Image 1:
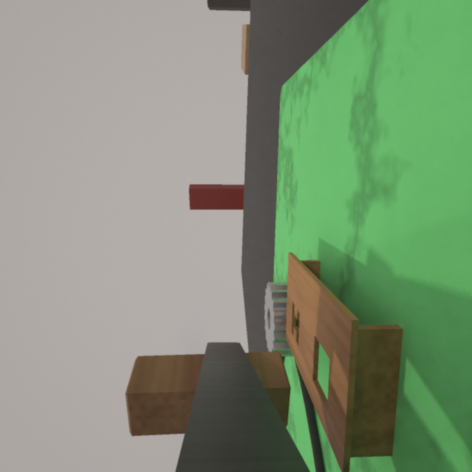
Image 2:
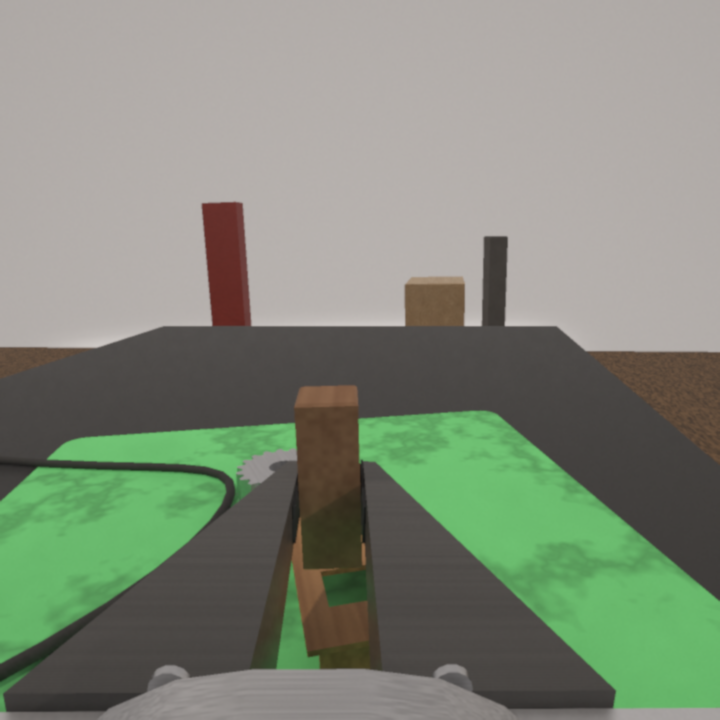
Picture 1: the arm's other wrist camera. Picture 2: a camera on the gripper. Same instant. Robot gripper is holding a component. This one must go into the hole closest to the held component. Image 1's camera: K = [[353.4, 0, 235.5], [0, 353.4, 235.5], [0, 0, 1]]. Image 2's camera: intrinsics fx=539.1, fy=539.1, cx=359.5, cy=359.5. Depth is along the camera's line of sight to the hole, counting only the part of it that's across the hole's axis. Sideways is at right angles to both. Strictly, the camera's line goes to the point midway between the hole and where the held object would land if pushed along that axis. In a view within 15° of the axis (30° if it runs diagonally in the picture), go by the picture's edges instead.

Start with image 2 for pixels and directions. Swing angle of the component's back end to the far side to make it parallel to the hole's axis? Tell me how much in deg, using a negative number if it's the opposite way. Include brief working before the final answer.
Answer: If it were straight, the component would be seen about 58° from end-on
It's seen about 56° from end-on
Its back end leans 58 - 56 = 2° to the near side, so its tip points to the far side
Final answer: 2
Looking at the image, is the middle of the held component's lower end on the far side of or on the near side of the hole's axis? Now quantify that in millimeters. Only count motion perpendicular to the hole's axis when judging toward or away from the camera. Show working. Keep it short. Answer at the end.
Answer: Image 2: tip at x=333, y=553, hole at x=352, y=583
Image 1: tip at x=284, y=388, hole at x=320, y=370
Let g be the gap along the axis, d the offset away from image 2's camera, and s the offset to the right in image 2
s ≈ -5.4 mm
In image 2 it looks 8.7 mm out along the axis: 0.81 g + 0.58 d + 0.01 s = 8.7
In image 1 it looks 5.4 mm across the axis (down is positive): -0.64 d - 0.77 s = 5.4
Solving: g = 12.2 mm, d = -1.9 mm
Final answer: 1.9 mm to the near side
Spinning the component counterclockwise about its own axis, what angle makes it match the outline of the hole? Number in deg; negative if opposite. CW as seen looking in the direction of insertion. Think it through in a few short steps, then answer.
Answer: Across its tip, its midline runs from x=308, y=553 to x=358, y=552
Matched to the hole, that would run from x=308, y=556 to x=358, y=549
So it's rolled about 11° clockwise
Final answer: 11
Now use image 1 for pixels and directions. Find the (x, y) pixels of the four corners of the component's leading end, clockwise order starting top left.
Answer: x=281, y=354, x=290, y=387, x=287, y=424, x=278, y=389
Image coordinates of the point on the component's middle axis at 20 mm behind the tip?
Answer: x=224, y=390
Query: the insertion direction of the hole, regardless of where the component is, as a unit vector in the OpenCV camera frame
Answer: [1.00, 0.00, 0.05]
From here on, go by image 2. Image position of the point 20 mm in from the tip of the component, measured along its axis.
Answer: x=331, y=492
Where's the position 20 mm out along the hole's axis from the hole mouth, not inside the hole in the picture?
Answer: x=350, y=524
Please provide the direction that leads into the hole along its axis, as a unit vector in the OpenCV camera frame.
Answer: [0.03, 0.97, 0.22]
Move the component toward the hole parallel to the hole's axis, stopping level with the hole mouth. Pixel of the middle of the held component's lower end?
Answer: x=335, y=588
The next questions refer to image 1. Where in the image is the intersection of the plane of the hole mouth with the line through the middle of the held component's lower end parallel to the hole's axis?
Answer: x=320, y=387
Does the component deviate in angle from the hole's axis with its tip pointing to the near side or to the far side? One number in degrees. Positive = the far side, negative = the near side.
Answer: 1
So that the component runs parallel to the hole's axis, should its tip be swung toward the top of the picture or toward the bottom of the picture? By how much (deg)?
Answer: 1° down
